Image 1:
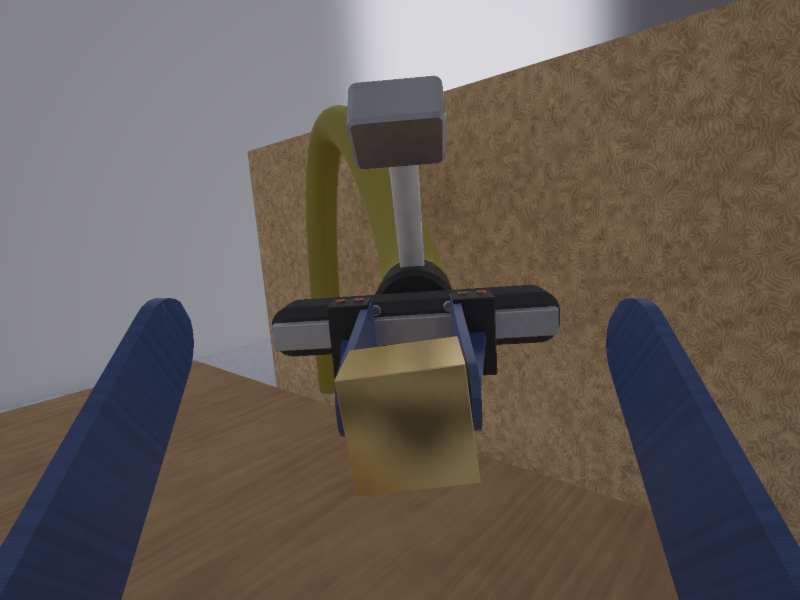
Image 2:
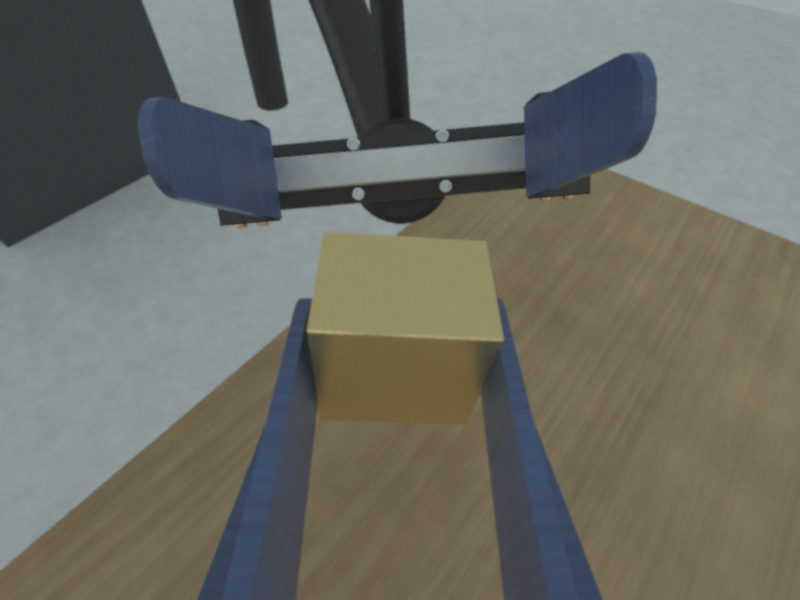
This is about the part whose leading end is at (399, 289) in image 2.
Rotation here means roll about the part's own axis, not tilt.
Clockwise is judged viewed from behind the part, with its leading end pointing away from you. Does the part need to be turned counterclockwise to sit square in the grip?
Yes

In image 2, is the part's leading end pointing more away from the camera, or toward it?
Away
